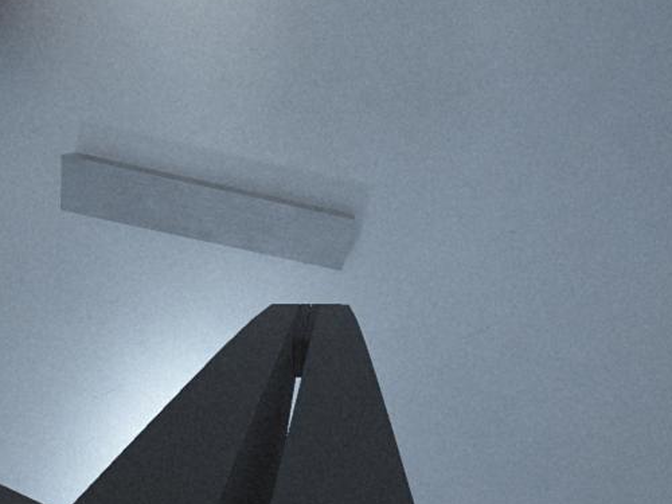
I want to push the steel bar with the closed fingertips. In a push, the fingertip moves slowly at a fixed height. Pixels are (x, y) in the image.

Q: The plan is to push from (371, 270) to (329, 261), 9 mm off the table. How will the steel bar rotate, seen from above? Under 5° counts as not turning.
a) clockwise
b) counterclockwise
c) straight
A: c
